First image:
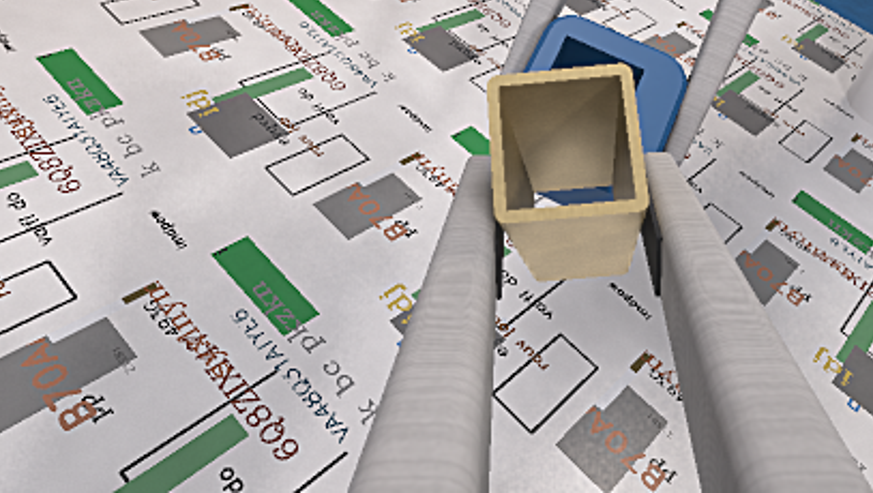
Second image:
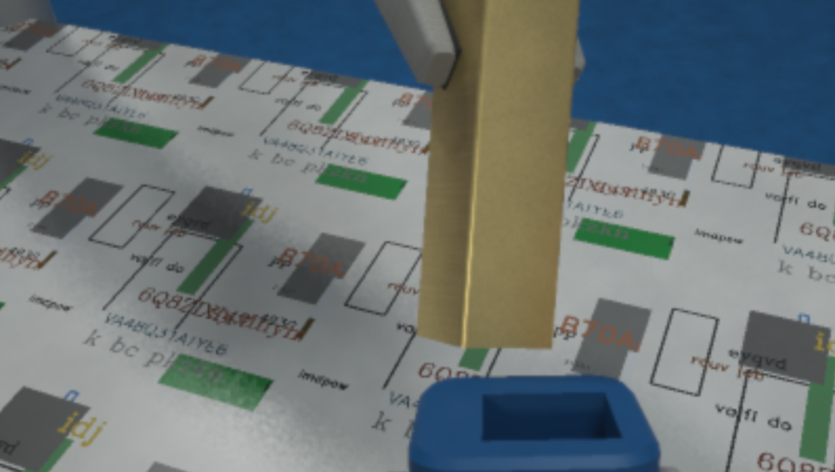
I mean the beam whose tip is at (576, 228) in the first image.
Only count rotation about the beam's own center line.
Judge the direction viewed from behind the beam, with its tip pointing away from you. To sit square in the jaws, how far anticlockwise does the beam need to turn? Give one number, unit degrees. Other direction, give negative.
-3.5
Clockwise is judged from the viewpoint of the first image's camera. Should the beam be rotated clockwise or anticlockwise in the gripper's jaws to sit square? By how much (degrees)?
Clockwise, 3.5 degrees
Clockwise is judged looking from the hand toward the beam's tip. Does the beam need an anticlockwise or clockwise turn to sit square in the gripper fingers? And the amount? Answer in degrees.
Clockwise, 3.5 degrees
